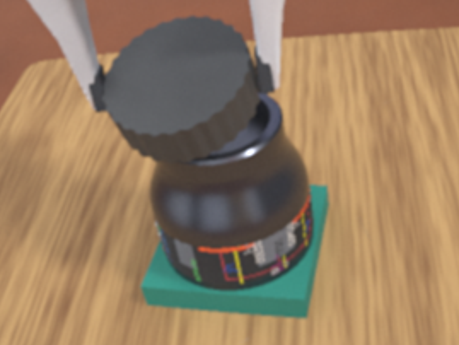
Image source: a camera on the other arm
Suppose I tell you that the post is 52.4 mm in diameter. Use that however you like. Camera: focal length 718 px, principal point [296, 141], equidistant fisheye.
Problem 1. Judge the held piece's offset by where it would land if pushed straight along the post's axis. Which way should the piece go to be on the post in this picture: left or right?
right
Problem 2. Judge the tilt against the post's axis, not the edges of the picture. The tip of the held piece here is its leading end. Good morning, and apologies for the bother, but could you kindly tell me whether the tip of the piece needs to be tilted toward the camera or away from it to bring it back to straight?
Toward
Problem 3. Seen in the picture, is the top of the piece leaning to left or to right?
left
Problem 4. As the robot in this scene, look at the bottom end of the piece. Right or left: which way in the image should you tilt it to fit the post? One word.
left
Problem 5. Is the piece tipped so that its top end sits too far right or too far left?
left
